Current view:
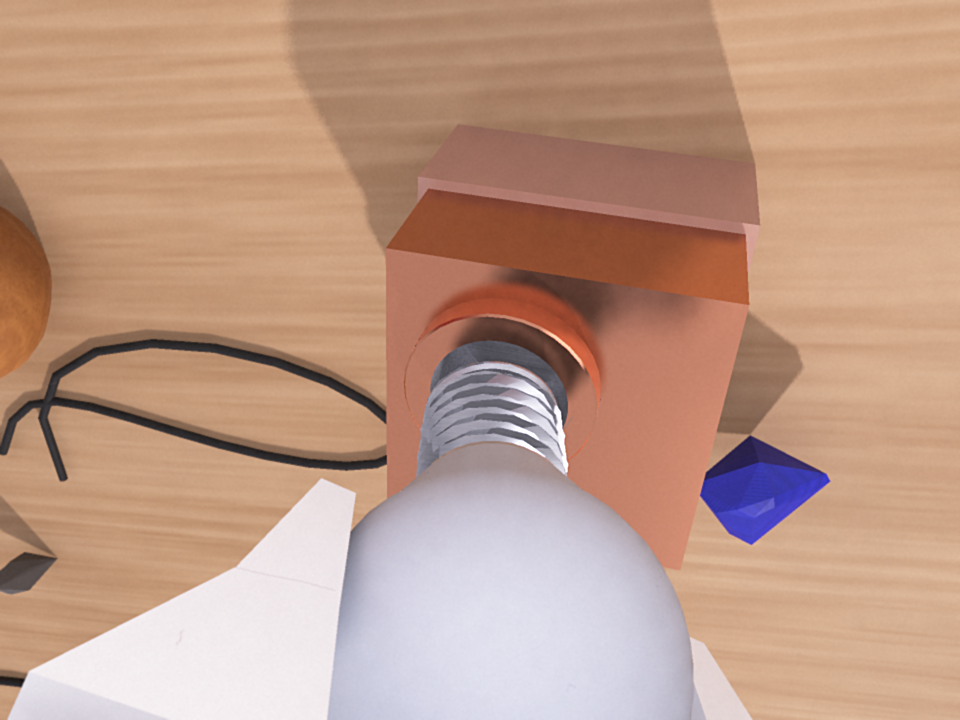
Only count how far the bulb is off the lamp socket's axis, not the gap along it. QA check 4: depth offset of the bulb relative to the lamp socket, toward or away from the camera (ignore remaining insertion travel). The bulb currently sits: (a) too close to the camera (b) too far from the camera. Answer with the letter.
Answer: a

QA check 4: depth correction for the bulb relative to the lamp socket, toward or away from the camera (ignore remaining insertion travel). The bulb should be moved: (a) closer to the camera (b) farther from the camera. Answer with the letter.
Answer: b

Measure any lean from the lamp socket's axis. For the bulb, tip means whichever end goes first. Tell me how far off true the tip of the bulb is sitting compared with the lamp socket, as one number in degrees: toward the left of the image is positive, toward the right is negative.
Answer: 11°

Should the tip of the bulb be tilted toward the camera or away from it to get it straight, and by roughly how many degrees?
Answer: Toward the camera, 6°

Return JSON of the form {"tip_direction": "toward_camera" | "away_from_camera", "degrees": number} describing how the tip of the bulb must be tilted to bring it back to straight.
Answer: {"tip_direction": "toward_camera", "degrees": 6}

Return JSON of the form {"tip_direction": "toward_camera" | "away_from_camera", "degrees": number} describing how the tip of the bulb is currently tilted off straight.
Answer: {"tip_direction": "away_from_camera", "degrees": 6}
